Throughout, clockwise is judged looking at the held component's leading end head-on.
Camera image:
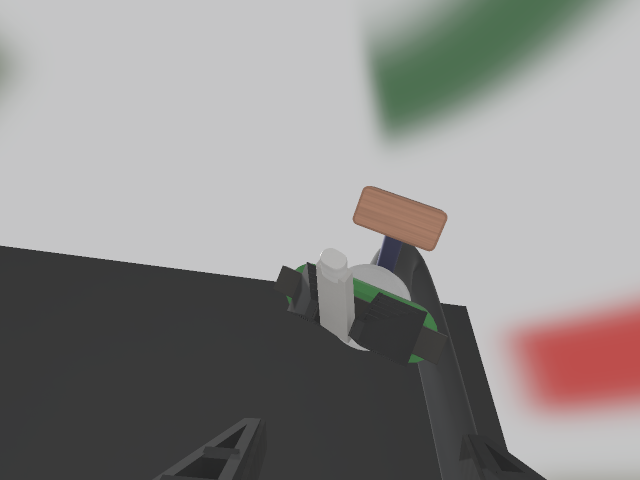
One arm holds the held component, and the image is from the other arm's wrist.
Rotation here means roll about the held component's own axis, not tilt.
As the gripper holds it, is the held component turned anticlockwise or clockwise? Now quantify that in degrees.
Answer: 9° clockwise
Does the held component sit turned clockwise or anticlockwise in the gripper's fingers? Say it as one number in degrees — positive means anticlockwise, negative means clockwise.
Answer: -9
